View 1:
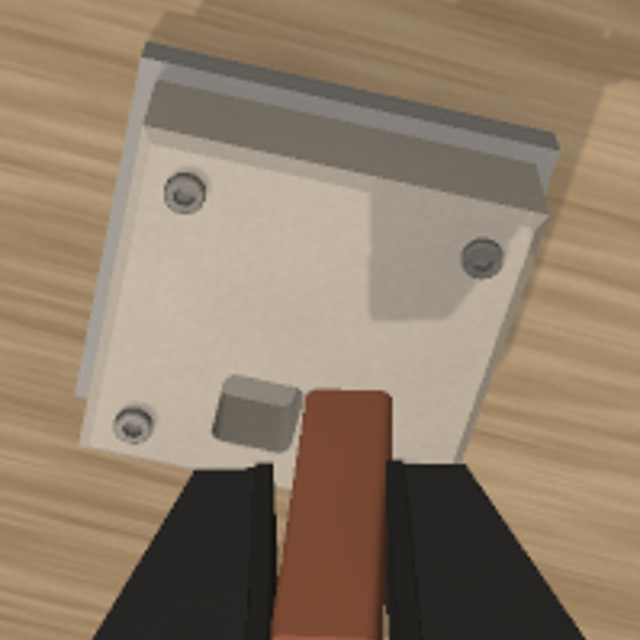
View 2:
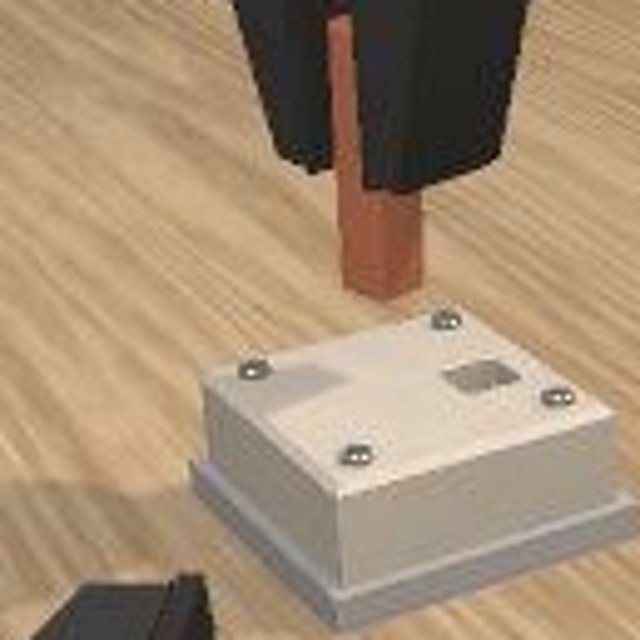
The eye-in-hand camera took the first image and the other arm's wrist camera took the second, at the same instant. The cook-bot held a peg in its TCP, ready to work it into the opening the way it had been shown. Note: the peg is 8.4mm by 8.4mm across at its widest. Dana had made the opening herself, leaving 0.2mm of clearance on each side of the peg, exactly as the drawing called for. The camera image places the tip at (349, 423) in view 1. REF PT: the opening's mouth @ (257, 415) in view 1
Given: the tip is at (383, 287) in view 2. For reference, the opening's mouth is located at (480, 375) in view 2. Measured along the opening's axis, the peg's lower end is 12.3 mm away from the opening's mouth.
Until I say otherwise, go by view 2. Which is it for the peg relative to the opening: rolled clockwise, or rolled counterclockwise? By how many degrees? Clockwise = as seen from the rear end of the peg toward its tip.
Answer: counterclockwise, 15°
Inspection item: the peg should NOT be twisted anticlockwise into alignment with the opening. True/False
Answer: True
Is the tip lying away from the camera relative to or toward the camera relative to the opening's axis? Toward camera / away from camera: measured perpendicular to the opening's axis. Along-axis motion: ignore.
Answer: away
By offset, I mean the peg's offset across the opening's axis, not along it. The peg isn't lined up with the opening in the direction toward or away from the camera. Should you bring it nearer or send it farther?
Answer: Nearer
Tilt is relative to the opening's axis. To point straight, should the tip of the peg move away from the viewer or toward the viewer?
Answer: toward
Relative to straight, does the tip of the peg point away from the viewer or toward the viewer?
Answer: away
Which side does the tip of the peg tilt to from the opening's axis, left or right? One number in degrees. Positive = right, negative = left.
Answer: -1
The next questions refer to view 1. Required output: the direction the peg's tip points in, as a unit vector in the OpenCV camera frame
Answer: [0.11, -0.46, 0.88]
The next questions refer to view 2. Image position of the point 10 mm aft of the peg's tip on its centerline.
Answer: (380, 217)
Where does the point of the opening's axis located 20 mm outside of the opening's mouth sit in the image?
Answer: (473, 234)
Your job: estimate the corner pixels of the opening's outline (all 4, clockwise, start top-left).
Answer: (435, 372), (492, 356), (525, 378), (466, 395)
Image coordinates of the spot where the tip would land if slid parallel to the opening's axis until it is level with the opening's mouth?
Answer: (389, 372)
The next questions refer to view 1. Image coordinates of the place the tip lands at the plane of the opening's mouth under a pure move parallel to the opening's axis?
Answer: (348, 357)
